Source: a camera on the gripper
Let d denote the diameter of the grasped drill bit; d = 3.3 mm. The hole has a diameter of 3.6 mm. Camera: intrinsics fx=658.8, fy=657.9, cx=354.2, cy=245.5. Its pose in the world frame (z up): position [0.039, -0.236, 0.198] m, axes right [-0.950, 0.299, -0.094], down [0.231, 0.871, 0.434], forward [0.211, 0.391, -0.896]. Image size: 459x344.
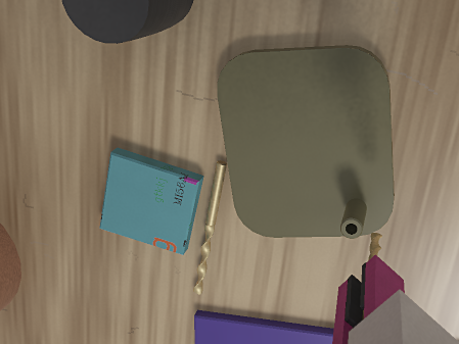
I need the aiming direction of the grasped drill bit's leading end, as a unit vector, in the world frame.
[0.04, 0.02, -1.00]

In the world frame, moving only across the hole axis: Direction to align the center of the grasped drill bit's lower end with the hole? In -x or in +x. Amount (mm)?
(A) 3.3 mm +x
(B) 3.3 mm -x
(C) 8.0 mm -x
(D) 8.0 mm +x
D

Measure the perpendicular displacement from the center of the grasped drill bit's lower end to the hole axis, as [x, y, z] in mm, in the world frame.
[8.0, -1.0, 0.0]

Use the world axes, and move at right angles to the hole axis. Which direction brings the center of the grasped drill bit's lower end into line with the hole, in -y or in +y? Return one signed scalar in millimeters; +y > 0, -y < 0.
-1.0

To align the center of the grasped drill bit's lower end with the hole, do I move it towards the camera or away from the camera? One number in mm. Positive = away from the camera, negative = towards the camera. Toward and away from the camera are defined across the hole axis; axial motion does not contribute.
2.8

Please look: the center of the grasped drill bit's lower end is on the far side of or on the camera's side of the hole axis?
Camera's side
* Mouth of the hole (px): [351, 229]
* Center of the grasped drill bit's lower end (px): [376, 235]
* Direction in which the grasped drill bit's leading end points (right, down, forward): [0.06, -0.41, 0.91]
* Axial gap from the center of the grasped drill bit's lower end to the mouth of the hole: 6.7 mm
